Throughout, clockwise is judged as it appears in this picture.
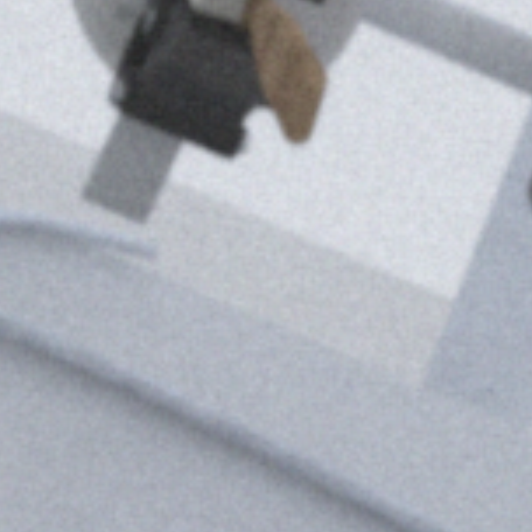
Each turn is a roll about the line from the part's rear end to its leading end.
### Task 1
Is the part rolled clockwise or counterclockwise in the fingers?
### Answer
counterclockwise
